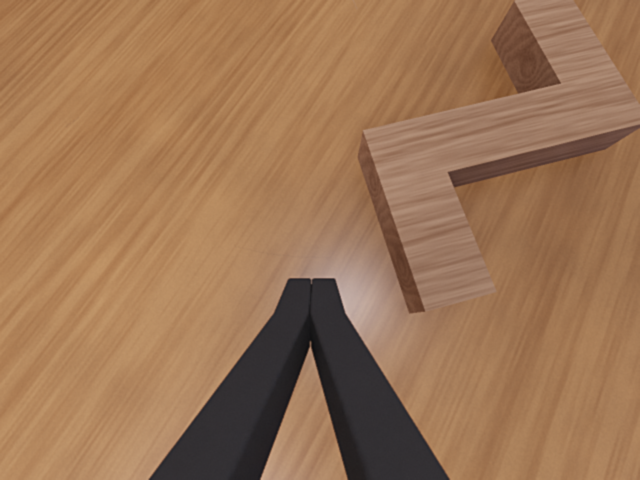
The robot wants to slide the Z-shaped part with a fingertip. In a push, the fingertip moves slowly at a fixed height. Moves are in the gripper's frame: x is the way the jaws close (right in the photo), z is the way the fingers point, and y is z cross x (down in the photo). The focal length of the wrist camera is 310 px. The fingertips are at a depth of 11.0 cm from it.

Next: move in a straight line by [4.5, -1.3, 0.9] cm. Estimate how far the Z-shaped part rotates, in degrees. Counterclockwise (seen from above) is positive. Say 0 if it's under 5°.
9

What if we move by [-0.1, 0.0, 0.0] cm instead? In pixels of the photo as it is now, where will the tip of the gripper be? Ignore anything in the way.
[309, 294]
